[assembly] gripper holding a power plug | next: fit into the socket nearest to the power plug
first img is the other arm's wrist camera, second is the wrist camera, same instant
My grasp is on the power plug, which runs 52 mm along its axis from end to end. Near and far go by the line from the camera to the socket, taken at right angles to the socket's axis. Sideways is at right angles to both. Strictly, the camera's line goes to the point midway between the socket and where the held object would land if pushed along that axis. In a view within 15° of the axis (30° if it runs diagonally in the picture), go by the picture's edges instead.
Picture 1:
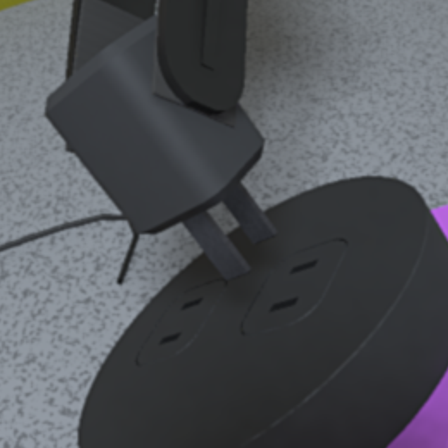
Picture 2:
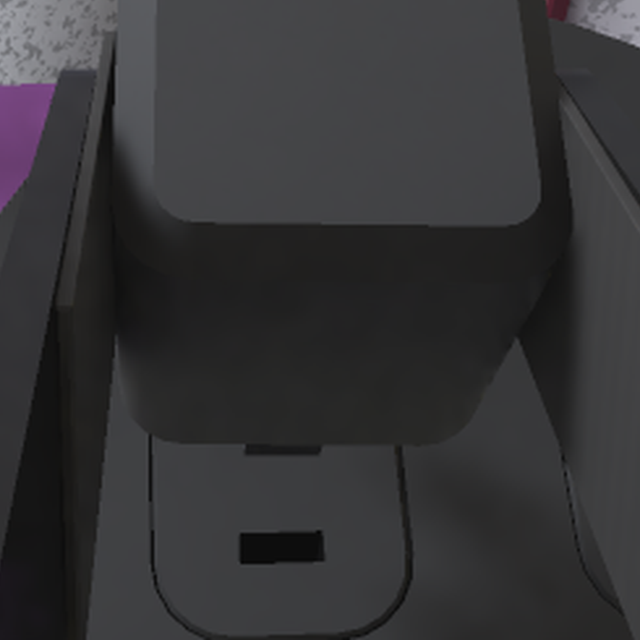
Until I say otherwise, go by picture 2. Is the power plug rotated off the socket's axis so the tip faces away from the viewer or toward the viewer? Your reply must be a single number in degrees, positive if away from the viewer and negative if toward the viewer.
3

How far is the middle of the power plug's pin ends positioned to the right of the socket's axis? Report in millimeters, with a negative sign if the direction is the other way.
-1

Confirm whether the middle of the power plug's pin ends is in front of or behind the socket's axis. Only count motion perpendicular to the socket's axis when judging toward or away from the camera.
Behind

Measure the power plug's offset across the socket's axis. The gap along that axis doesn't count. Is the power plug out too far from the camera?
Yes

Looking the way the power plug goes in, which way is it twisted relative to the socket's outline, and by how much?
Clockwise, 2°

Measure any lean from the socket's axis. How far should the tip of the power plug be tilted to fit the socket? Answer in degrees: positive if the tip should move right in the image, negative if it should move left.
+2°

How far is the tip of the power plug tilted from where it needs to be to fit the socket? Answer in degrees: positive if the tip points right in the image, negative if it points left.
-2°
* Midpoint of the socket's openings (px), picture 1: [293, 285]
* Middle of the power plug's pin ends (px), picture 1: [253, 256]
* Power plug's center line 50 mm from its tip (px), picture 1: [106, 61]
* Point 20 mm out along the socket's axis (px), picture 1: [241, 216]
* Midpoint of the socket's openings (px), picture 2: [277, 476]
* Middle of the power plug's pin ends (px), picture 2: [279, 374]
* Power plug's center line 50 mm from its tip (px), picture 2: [338, 91]
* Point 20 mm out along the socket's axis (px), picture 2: [287, 394]
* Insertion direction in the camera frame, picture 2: [0.00, 0.57, 0.82]
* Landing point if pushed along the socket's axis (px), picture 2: [273, 426]
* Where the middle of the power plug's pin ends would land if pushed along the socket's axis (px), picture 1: [286, 299]

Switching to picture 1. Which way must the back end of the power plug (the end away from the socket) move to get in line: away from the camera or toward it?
Toward it

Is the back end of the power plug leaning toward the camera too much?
No
